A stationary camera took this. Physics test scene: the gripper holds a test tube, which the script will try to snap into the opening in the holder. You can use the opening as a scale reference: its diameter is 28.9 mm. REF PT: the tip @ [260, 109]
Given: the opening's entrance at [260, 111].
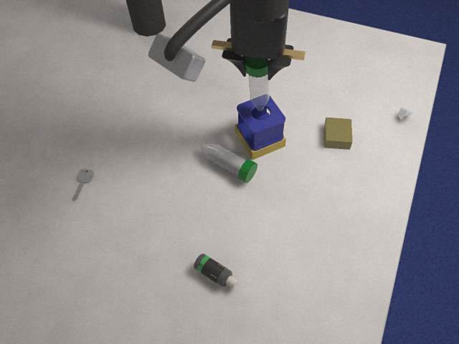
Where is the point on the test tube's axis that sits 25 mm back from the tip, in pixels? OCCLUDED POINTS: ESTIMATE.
[259, 97]
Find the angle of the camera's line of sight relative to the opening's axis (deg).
41°
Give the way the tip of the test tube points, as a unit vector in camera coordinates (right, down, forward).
[0.09, 0.56, 0.83]
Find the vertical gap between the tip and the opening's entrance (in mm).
8 mm
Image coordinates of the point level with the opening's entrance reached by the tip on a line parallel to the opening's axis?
[260, 113]
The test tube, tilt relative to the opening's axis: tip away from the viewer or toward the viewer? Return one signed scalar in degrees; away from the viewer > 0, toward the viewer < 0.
-1
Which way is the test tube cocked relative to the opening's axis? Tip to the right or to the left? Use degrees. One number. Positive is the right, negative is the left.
3
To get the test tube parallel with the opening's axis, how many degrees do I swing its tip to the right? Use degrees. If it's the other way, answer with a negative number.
-3
